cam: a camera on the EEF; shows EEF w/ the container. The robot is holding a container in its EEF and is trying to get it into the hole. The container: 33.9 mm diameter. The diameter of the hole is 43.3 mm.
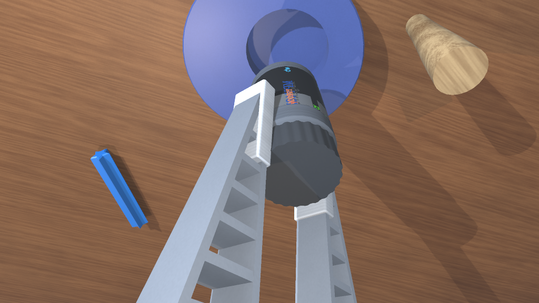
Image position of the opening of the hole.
(287, 51)
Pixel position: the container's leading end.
(283, 91)
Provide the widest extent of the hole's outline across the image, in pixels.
83
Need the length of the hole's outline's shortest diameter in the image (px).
80
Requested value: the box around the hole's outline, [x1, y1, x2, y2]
[246, 8, 328, 89]
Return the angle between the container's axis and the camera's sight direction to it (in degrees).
29
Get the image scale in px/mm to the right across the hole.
1.9
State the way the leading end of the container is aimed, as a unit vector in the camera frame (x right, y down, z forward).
[-0.05, -0.62, 0.78]
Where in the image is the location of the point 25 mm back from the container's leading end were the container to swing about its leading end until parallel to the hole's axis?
(283, 117)
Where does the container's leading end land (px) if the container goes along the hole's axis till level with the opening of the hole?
(283, 75)
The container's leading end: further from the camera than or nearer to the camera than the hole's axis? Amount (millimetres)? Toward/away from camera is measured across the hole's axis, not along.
13.3 mm further
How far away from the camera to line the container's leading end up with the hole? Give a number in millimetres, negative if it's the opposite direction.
-13.3
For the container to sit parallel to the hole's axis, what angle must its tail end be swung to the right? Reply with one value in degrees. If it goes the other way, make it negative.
-5
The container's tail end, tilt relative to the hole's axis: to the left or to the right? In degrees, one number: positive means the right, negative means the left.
5
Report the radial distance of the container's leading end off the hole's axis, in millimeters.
13.4
